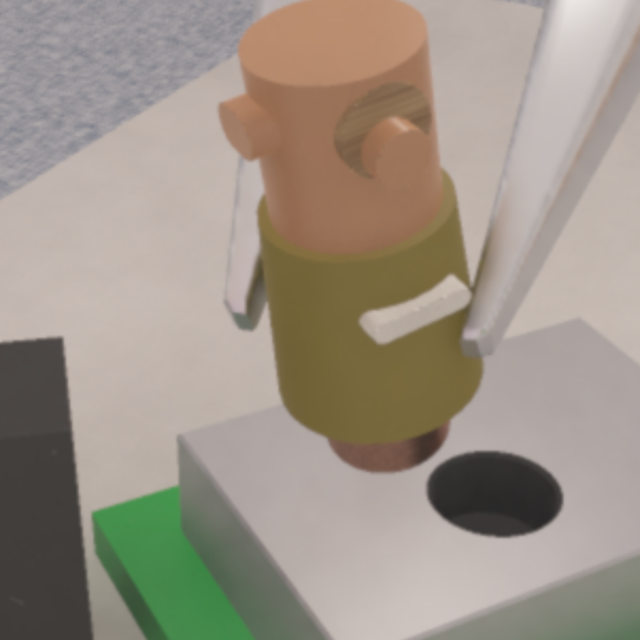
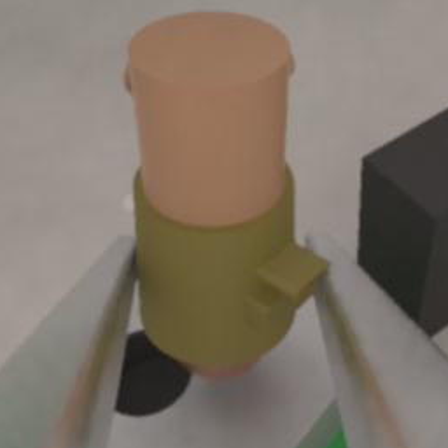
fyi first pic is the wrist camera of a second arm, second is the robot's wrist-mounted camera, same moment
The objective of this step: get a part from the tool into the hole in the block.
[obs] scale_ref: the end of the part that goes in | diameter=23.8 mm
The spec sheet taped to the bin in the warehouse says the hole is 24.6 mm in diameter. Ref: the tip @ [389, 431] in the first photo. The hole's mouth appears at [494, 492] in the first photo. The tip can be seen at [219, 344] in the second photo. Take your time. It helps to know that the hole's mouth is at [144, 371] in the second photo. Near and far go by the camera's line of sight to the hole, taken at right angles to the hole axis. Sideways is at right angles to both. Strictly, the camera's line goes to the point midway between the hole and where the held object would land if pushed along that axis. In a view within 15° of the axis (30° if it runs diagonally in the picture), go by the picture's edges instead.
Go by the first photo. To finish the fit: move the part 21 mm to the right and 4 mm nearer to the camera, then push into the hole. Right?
No. Tilt the part's rear end 8° to the right and 8° further from the camera, pivoting on its tip. Then make that move, and slide it straight in.
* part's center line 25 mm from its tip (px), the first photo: [374, 331]
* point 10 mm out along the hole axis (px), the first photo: [499, 450]
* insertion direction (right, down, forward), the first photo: [-0.03, 0.84, 0.55]
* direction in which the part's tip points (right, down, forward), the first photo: [0.11, 0.76, 0.64]
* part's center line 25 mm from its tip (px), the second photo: [217, 276]
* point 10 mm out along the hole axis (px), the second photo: [136, 352]
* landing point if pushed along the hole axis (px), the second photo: [223, 361]
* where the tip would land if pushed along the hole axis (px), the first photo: [387, 469]
